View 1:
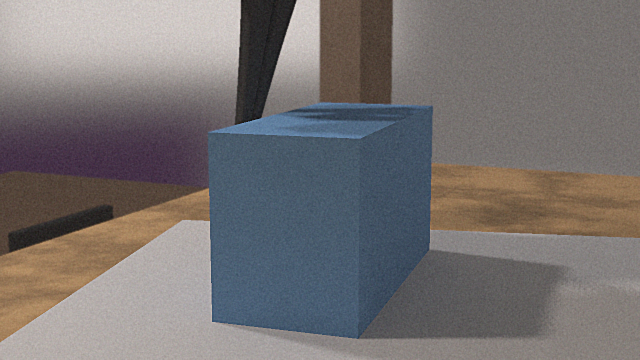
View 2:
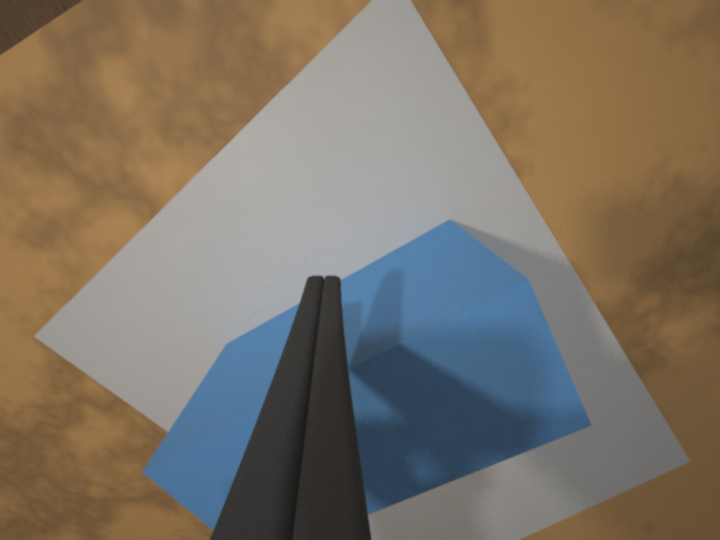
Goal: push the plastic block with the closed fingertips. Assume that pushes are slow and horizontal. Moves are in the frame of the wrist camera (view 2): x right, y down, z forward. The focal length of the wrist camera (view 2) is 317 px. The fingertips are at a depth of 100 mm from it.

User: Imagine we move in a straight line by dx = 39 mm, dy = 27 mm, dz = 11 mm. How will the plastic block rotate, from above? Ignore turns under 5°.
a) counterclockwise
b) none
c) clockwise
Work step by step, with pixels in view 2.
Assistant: The push goes from (324, 281) to (440, 357).
In view 2, it goes mostly right.
The center of mass is at (360, 373). Projected to the push's height, it's at (360, 413).
The push's line passes above the center of mass.
Pushing right, above the center of mass, turns it clockwise.
Answer: c

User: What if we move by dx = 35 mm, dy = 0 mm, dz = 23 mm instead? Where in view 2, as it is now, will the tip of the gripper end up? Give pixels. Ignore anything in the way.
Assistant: (421, 278)

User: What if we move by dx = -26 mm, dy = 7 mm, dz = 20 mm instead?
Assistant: (262, 296)

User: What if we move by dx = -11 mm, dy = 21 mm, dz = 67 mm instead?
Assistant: (318, 316)

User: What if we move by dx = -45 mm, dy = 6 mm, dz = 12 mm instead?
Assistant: (201, 297)

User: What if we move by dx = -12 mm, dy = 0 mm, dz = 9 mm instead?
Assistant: (292, 280)

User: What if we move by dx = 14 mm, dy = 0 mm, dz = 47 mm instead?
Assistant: (365, 277)

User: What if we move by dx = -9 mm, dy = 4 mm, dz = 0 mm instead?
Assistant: (294, 292)

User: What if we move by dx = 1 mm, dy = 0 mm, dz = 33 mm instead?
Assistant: (335, 278)
